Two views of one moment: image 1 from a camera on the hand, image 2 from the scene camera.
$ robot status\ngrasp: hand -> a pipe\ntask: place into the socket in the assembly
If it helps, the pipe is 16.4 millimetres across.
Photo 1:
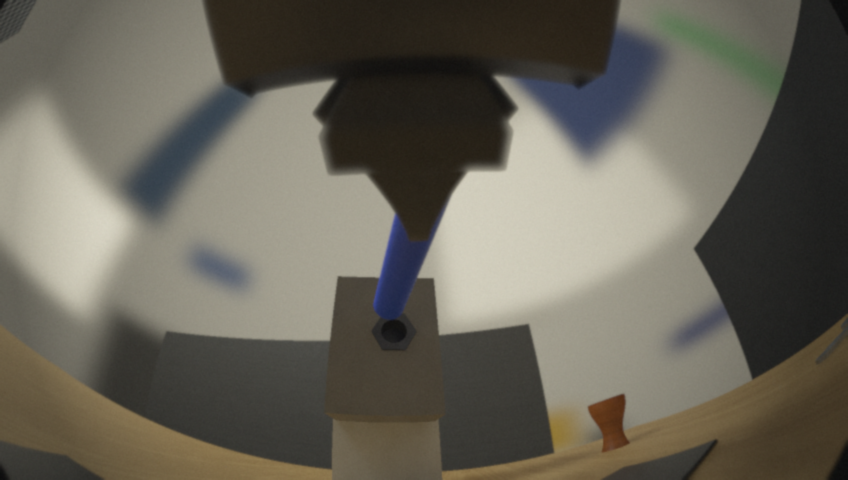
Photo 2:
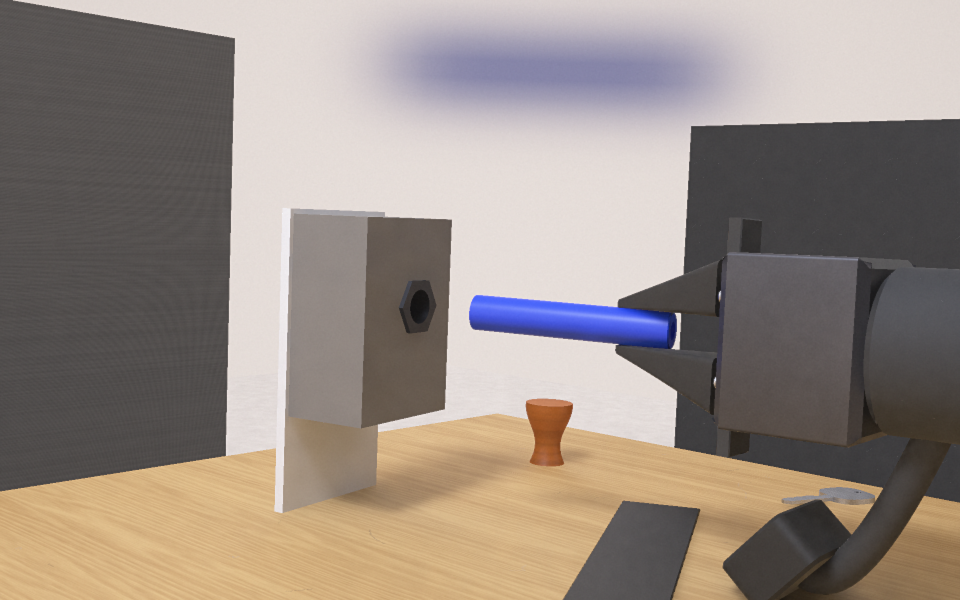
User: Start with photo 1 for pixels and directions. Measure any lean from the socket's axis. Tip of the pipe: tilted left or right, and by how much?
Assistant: Left by 8°
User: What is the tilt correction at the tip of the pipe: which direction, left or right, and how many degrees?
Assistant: Right, 8°
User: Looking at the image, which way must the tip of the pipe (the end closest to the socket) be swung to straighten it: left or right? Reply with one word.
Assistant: right
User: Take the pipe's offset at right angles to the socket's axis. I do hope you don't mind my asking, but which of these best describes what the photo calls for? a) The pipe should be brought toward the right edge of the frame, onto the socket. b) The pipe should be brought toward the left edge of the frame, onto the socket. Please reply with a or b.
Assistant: a
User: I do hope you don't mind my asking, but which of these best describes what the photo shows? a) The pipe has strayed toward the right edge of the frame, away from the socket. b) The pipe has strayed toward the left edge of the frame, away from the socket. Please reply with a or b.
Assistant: b
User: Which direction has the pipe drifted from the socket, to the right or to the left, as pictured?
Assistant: It has drifted to the left.
